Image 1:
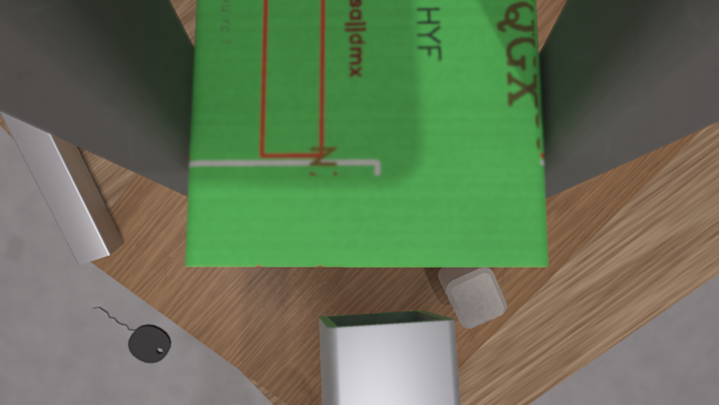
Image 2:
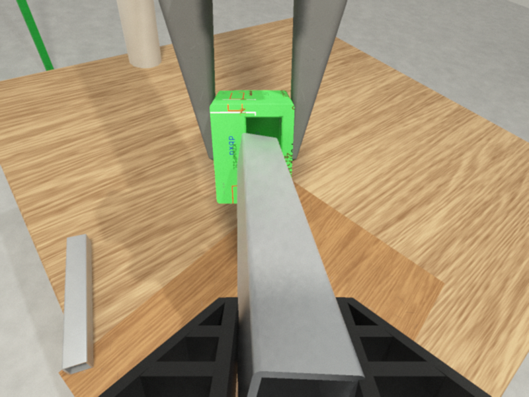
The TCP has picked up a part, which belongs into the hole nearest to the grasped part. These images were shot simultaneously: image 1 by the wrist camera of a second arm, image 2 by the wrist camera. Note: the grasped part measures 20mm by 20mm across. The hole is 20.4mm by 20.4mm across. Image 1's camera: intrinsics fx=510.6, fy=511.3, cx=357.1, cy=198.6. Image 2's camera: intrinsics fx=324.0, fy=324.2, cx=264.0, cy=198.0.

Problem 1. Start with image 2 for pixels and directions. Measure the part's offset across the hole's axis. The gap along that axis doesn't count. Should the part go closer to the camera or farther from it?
Closer
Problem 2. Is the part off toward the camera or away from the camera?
away from the camera
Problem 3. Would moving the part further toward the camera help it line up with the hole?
Yes
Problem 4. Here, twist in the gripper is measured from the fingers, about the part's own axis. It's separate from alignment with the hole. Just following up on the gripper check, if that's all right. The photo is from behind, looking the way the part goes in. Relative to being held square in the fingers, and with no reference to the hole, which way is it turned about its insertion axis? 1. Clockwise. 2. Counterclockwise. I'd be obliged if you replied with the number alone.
1
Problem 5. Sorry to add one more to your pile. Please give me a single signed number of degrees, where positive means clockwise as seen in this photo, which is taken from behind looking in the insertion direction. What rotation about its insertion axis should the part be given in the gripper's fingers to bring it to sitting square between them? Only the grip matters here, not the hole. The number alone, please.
-10
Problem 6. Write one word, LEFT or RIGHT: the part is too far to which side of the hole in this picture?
LEFT
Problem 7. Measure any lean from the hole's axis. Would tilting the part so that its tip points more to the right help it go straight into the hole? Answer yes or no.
yes
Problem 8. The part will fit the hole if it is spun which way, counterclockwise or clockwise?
counterclockwise
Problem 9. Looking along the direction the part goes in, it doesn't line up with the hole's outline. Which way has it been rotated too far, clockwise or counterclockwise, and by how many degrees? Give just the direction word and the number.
clockwise 10
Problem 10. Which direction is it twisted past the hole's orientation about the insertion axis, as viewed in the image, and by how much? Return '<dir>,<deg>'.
clockwise,10
